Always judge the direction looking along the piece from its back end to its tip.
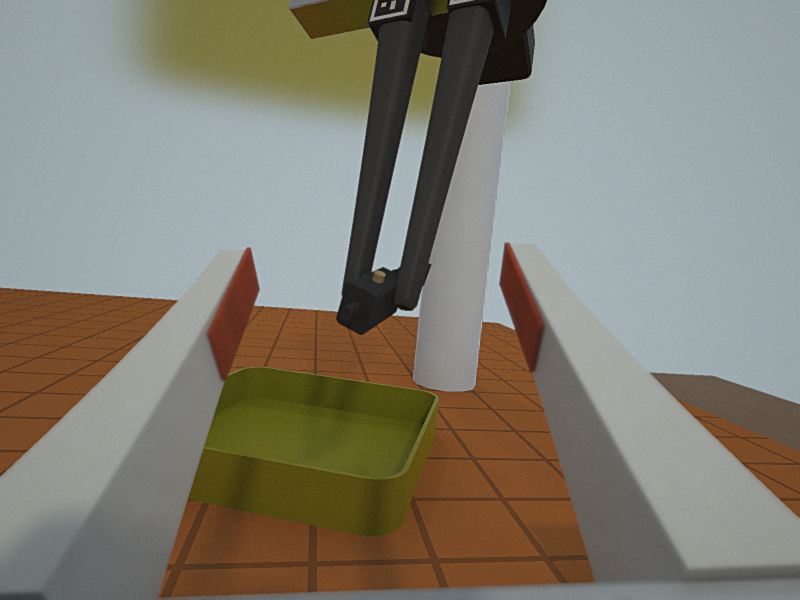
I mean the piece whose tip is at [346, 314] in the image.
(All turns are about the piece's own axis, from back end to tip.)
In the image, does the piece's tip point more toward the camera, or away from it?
Toward
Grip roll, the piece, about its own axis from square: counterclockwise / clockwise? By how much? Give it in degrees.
23 degrees counterclockwise
